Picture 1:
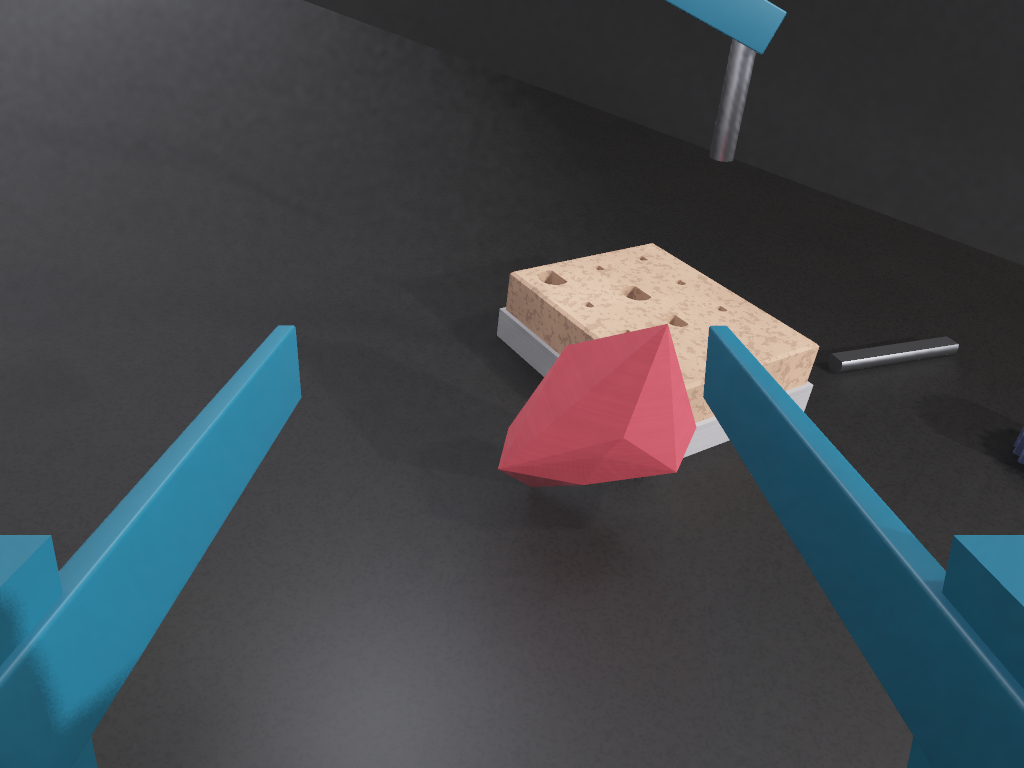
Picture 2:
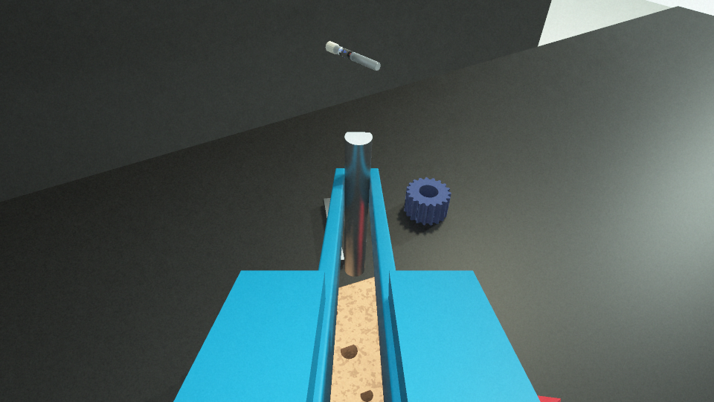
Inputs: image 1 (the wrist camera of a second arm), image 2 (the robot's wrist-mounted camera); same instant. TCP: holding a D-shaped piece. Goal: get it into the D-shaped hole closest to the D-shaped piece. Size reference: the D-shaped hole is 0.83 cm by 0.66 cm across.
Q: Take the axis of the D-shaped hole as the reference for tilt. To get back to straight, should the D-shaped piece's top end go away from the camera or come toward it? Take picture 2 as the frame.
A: Away

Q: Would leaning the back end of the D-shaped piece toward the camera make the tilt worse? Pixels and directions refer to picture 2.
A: Yes

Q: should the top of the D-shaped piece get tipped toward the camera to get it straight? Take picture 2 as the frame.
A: no

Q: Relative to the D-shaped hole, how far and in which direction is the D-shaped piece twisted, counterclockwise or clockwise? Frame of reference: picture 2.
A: It's twisted 21° clockwise.

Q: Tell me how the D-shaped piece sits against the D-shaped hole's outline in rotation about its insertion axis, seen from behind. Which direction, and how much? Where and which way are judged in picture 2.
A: Clockwise, 21 degrees

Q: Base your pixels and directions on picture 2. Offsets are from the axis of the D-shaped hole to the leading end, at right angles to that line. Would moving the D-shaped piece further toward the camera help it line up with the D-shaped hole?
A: Yes

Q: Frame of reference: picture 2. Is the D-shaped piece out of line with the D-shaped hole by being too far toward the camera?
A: No

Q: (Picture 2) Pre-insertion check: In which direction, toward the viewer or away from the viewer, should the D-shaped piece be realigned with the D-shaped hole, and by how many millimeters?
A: Toward the viewer, 1 mm

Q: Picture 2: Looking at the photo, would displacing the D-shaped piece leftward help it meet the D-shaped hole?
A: Yes

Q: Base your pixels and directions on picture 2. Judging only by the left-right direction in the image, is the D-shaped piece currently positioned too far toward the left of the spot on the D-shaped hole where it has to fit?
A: No
